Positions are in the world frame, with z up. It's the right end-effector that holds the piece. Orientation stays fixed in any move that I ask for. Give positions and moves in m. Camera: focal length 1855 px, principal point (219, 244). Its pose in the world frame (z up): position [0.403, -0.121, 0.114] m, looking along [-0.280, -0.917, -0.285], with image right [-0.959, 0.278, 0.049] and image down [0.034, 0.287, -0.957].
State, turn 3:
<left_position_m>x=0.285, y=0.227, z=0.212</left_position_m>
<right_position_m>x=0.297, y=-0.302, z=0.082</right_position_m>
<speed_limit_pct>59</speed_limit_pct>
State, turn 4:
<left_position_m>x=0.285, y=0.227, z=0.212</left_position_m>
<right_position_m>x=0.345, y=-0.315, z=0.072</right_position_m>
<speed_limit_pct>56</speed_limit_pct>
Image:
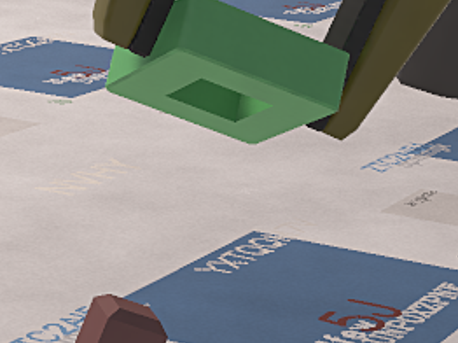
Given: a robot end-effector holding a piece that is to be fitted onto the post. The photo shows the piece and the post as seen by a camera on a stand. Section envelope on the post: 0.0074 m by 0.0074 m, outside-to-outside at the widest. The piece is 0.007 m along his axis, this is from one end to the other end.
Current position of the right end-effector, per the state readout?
x=0.345, y=-0.315, z=0.072

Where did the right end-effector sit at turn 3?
x=0.297, y=-0.302, z=0.082

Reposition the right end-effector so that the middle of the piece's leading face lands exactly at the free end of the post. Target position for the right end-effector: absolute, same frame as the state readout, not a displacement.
x=0.354, y=-0.314, z=0.049
